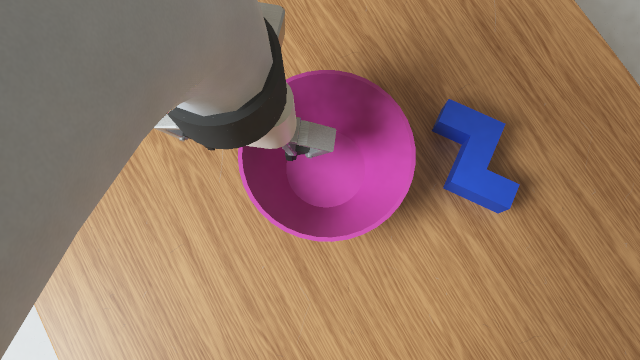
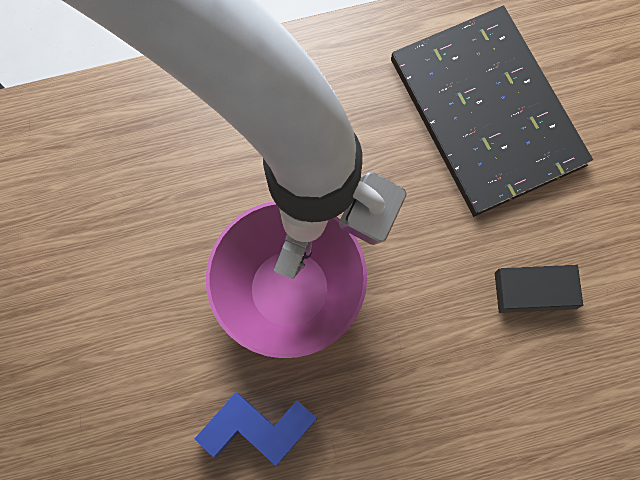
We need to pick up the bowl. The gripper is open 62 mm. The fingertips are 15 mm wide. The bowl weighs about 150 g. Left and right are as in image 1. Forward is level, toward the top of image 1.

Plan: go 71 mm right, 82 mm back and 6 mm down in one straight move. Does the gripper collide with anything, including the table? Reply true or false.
true
